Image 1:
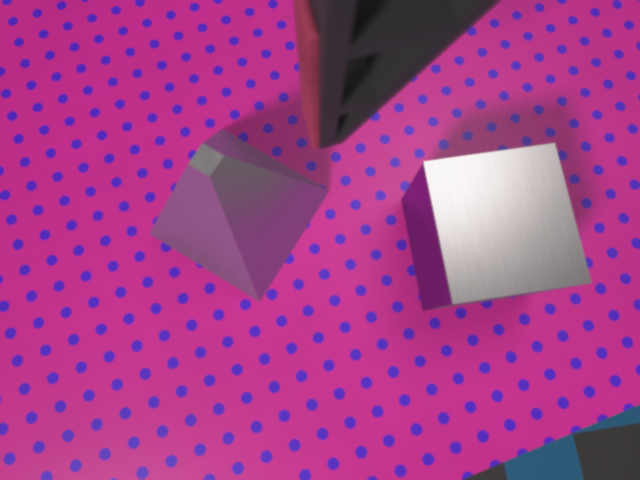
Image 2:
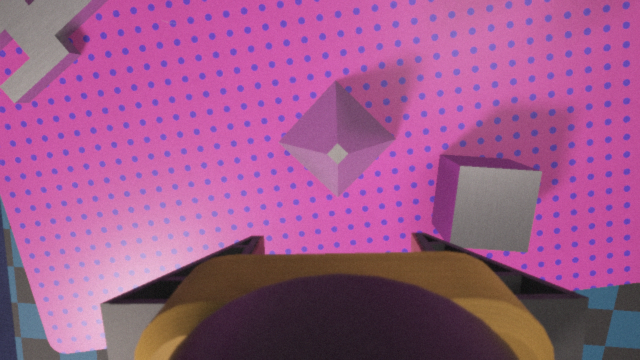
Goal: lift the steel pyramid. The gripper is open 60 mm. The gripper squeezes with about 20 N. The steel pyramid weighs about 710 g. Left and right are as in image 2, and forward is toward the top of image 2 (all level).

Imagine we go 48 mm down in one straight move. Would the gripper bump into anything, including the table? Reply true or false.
false
